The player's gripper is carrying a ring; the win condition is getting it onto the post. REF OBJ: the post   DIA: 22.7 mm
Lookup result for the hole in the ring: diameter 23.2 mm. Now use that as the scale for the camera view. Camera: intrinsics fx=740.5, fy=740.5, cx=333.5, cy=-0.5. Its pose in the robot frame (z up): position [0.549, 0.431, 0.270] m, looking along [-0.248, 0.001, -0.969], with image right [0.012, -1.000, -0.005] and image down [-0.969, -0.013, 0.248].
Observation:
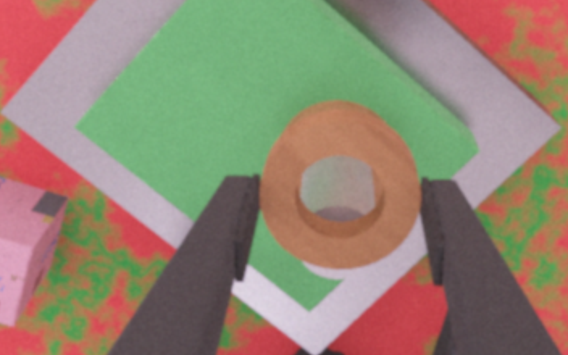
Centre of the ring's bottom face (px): (340, 182)
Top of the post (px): (337, 243)
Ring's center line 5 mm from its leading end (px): (340, 191)
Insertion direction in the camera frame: [0.00, -0.25, 0.97]
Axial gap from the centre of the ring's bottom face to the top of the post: 1.3 mm
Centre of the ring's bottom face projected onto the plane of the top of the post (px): (340, 179)
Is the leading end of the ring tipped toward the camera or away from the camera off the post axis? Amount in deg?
Away, 2 deg
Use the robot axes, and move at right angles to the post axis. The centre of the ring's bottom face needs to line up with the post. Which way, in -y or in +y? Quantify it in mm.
+y, 0.6 mm
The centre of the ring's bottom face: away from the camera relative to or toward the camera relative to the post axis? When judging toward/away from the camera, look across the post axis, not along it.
Toward
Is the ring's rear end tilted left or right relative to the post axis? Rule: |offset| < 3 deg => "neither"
neither
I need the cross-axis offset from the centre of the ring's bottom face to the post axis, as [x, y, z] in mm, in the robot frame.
[-19.1, 0.6, 0.0]
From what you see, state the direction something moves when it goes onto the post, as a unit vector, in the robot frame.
[0.00, 0.00, -1.00]
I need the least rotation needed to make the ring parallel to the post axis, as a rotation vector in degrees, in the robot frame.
[1, -2, 0]
